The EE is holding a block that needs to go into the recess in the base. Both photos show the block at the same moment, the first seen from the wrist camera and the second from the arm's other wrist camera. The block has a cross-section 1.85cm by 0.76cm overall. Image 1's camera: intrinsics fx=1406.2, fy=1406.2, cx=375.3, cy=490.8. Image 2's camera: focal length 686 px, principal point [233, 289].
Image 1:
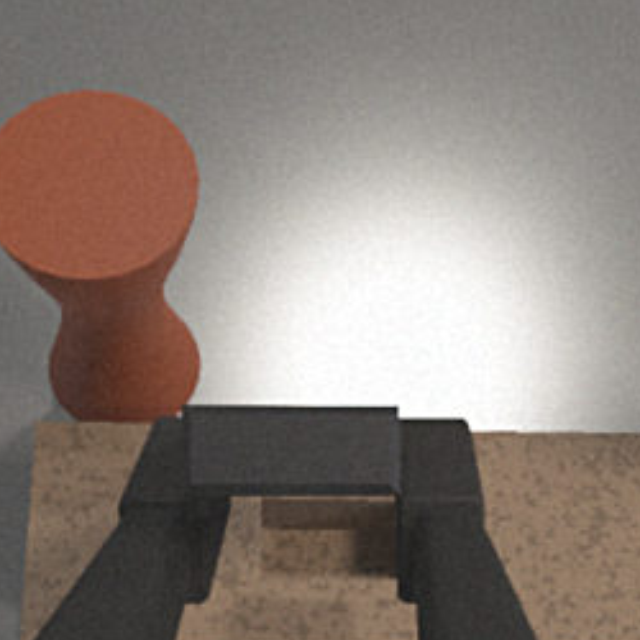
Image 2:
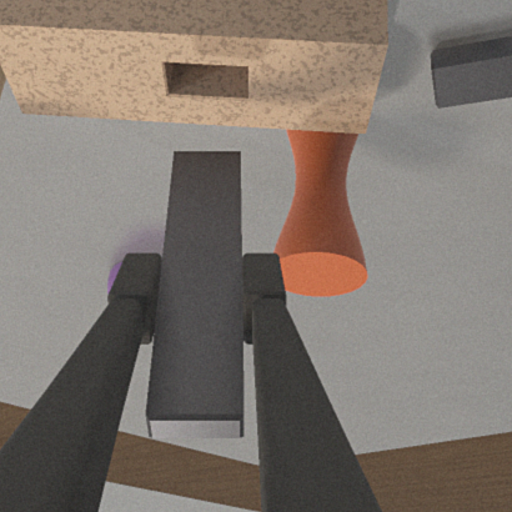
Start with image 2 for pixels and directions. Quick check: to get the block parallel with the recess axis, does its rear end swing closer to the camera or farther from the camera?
Farther

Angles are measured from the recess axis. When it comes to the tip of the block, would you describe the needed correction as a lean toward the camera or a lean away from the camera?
Toward

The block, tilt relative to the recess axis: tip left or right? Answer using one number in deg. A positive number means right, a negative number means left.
-2

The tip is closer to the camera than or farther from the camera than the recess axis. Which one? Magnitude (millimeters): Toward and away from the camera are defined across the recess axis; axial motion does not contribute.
Farther, 1 mm

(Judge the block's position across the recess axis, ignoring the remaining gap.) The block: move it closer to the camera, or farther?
Closer

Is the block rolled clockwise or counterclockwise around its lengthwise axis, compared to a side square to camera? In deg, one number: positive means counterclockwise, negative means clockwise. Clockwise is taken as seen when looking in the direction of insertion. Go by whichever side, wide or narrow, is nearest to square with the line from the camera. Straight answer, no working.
4

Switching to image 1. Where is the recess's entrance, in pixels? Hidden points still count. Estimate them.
[335, 536]

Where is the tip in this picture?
[326, 470]

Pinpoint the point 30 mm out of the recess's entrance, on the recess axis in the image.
[347, 472]

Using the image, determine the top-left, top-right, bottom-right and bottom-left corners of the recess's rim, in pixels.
[261, 496], [408, 499], [410, 577], [260, 575]

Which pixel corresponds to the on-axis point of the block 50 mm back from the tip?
[311, 461]

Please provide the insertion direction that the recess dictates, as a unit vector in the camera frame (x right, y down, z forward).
[-0.08, 0.34, 0.94]

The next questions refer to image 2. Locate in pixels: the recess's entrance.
[207, 82]

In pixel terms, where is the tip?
[207, 160]

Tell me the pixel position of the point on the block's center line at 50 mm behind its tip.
[201, 286]

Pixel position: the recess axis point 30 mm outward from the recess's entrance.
[196, 166]

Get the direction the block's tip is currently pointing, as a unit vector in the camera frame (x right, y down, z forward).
[0.00, -0.71, 0.71]

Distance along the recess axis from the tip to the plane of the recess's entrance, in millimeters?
27 mm

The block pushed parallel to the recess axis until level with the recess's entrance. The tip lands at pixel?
[216, 86]

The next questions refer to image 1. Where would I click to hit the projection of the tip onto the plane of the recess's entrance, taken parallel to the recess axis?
[318, 528]

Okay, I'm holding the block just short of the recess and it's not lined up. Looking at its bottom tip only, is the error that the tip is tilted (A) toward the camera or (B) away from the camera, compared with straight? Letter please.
B
